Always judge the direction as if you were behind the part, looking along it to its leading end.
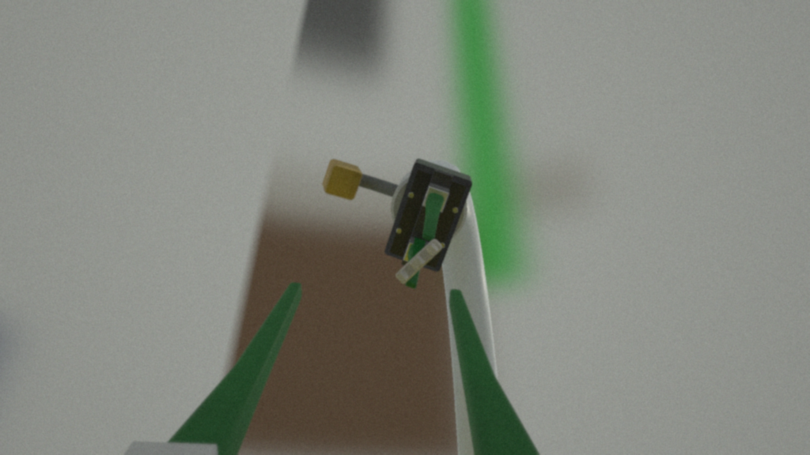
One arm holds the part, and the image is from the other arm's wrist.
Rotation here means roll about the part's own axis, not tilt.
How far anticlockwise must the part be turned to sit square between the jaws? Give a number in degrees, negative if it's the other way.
-27
